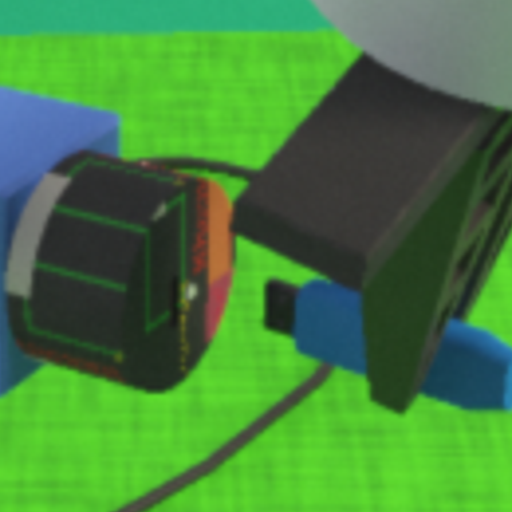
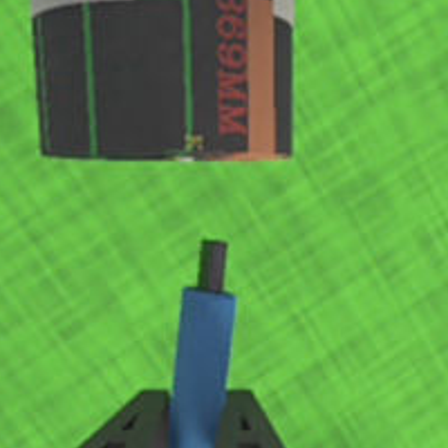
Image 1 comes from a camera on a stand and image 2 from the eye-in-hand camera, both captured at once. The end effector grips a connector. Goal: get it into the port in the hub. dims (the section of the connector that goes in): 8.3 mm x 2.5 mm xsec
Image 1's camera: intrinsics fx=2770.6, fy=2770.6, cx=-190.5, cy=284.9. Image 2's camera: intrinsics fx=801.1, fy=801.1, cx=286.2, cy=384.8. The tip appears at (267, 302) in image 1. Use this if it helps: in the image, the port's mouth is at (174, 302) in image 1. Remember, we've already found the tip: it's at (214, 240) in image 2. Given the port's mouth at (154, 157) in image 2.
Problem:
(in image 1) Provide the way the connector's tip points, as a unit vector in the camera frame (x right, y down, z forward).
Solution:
[-0.70, -0.26, 0.66]

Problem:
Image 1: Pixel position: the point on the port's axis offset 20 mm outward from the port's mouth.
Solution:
(297, 335)

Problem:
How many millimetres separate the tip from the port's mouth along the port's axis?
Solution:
10.9 mm

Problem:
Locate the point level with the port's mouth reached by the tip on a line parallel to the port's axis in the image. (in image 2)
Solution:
(212, 158)

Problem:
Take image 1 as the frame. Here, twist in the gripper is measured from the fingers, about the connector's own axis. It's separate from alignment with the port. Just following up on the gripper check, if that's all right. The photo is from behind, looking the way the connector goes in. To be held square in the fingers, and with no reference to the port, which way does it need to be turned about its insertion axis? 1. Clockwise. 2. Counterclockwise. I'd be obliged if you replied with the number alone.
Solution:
2

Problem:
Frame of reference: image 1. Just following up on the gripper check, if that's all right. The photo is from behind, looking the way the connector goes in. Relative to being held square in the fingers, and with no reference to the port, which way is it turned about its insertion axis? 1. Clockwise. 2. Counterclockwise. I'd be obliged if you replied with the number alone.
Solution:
1

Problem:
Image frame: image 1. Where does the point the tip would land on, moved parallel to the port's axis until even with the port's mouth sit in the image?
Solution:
(201, 285)

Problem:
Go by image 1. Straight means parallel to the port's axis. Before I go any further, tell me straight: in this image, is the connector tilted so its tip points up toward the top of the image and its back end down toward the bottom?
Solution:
Yes

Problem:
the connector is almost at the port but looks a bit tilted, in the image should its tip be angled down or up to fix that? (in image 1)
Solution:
its tip should be angled down.

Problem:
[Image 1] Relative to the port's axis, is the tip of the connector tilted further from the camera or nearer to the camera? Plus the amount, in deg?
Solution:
Further, 8 degrees

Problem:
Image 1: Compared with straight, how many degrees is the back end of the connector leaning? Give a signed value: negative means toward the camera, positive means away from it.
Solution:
-8°

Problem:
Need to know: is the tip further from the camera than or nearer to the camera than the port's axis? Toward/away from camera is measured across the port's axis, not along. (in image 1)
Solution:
Further

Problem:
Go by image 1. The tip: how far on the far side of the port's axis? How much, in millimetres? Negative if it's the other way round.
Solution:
7.1

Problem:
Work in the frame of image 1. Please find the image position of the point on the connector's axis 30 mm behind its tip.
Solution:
(444, 359)

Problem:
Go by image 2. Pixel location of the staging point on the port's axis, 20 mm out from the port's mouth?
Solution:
(160, 307)

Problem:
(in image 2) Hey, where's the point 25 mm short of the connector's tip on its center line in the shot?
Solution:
(195, 414)

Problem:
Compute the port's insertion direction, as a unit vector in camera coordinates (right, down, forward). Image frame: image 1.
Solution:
[-0.79, -0.23, 0.56]
